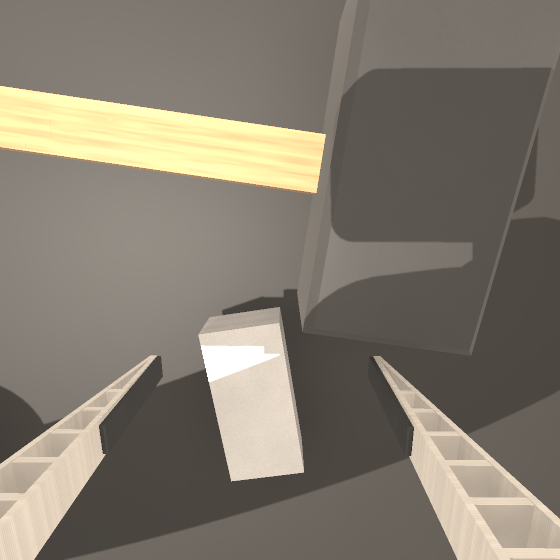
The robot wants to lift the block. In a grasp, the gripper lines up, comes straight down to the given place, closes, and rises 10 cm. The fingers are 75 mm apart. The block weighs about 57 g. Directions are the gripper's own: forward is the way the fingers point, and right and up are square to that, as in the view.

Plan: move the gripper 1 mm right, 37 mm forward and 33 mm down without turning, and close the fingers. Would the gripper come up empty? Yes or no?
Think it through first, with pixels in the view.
Open fingertips: (197, 391) and (349, 392)
Their height above the table: 12 mm
Way in: clear.
The fingers overlap it by 11 mm from their tips.
Width at the pads: 37 mm
Once gripped, the pads press on it about 5° from head-on.
Weight: about 57 g
Center of mass: (255, 393), 1 mm horizontally from the middle of where it's gripped
The pads can hold that.
Answer: No
